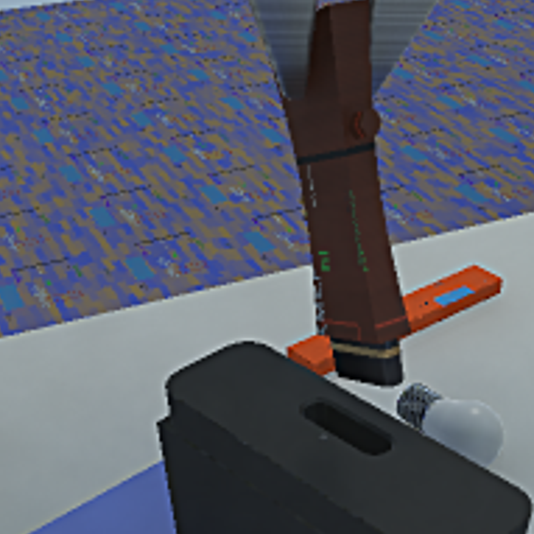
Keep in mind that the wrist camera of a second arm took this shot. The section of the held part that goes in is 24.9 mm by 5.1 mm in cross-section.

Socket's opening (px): (346, 425)
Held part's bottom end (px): (369, 379)
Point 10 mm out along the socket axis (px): (346, 391)
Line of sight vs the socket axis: 55°
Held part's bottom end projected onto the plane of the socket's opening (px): (365, 443)
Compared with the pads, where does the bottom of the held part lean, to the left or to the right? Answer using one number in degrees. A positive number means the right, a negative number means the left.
10
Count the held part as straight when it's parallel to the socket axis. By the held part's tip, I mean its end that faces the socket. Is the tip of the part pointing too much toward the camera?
Yes
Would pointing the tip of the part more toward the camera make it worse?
Yes
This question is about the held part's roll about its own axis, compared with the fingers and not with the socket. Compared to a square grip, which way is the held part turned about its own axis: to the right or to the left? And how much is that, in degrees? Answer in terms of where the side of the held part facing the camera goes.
Right, 15°
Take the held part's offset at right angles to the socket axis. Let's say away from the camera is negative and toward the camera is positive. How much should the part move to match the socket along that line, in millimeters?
-7 mm
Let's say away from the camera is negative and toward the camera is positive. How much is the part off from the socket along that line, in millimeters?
+7 mm
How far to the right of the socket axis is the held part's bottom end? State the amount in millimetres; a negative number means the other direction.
5
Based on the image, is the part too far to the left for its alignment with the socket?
No
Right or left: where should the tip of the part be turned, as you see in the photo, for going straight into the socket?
left
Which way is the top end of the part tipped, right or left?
It's tipped left.
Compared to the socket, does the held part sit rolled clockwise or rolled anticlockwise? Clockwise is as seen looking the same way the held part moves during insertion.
Clockwise
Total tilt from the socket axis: 22°
